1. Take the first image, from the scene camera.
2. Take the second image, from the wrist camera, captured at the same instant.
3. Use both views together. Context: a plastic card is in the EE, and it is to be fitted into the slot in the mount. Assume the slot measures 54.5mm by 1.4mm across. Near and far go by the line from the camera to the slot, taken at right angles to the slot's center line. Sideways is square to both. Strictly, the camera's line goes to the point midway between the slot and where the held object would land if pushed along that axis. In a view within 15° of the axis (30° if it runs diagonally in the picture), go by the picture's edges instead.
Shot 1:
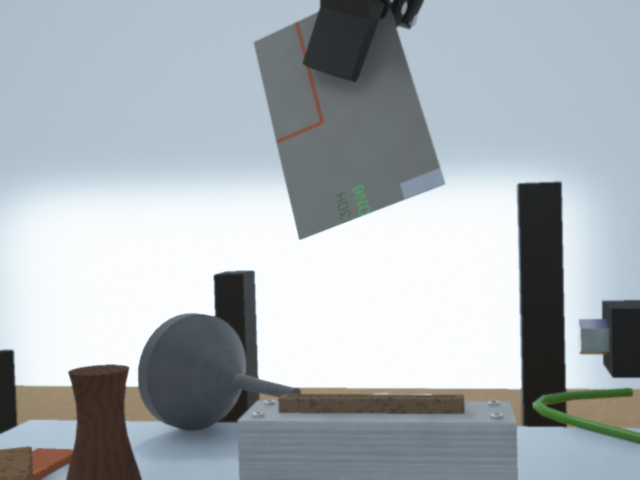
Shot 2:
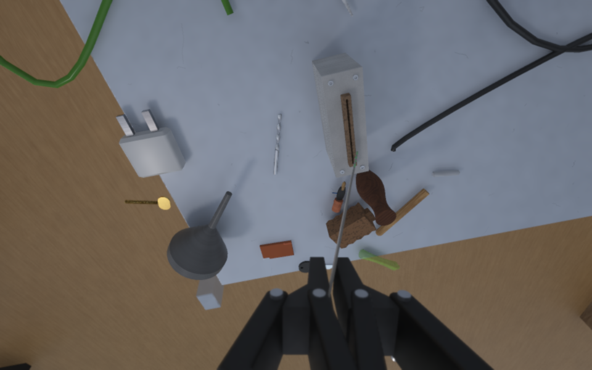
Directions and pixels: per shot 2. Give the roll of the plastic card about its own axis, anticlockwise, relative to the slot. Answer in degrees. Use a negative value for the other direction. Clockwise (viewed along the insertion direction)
-12
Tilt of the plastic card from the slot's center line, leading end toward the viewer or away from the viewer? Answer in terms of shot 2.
toward
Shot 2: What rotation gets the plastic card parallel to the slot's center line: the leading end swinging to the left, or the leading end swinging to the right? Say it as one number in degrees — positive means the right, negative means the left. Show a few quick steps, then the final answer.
Leading end at (350, 182)
50 mm back along its center line: (334, 262)
If it were straight, that would be at (378, 246)
The difference has a component of 48.8 px to the left
At about 2.15 px/mm, that's 48.8 / 2.15 = 22.7 mm
Its tail end leans asin(22.7 / 50) = 27° that way, so its leading end points to the right
So: -27
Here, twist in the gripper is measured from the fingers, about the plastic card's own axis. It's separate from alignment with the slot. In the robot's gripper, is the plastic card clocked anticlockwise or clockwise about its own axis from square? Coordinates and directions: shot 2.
anticlockwise
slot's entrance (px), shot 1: (370, 396)
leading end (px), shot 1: (370, 213)
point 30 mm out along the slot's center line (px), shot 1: (367, 303)
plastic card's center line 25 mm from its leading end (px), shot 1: (353, 150)
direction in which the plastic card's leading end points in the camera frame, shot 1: [0.21, 0.89, -0.40]
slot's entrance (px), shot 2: (350, 134)
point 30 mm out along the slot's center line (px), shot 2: (361, 153)
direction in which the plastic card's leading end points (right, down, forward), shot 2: [0.26, -0.79, 0.55]
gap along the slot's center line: 58.8 mm
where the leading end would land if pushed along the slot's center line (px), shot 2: (331, 138)
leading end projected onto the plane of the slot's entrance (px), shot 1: (375, 386)
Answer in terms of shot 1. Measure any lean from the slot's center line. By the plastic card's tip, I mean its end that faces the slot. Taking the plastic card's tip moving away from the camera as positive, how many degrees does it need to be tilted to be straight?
26°
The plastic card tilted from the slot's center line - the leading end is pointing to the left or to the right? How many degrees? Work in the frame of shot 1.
12° right
